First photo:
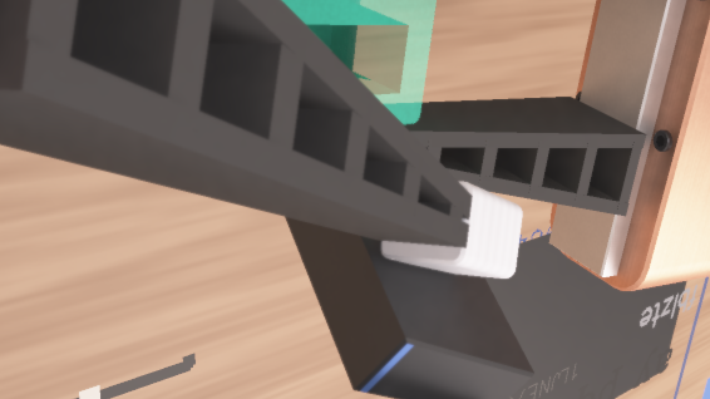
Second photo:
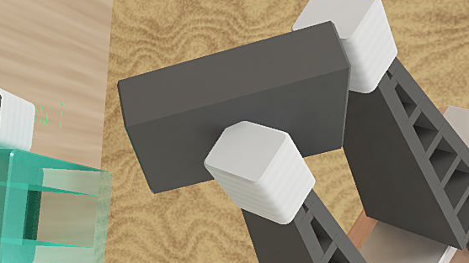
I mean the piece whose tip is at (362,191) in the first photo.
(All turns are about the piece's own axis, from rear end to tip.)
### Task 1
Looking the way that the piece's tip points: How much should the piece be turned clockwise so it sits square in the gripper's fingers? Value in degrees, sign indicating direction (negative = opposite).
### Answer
-9
